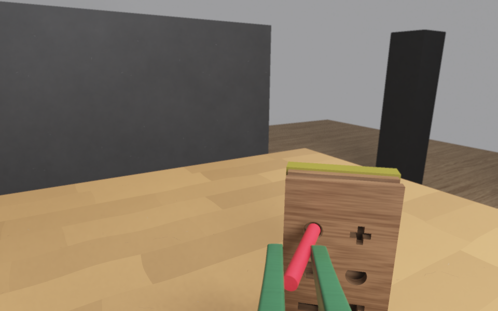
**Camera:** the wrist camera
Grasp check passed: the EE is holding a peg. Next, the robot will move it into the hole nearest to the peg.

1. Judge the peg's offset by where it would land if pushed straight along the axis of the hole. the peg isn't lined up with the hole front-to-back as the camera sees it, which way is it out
forward, toward the camera
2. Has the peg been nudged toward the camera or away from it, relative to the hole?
Toward it
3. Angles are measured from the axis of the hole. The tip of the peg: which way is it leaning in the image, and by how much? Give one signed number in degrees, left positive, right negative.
-10°
